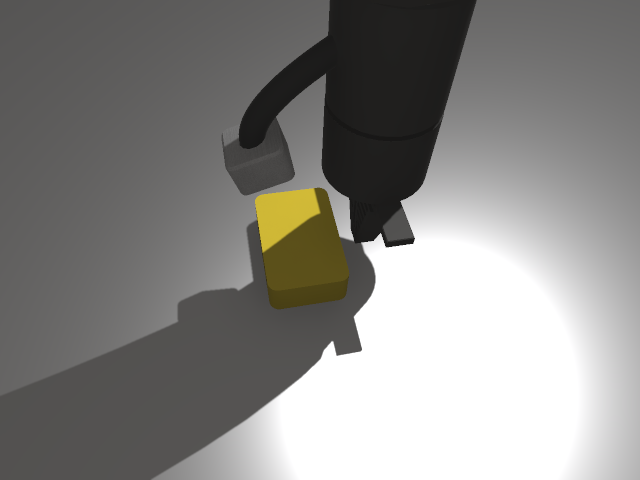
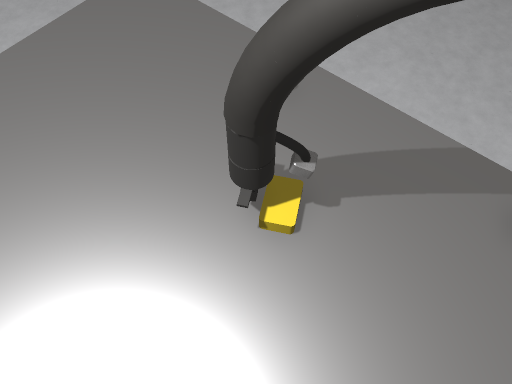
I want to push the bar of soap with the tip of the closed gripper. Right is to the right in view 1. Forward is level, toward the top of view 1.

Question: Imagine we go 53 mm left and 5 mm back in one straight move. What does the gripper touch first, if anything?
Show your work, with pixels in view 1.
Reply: Path of the gripper's tip: (362, 234) to (290, 239)
Height above the table: 15 mm to 15 mm
After 12 mm, a finger hits the bar of soap at (339, 234).
Answer: The bar of soap
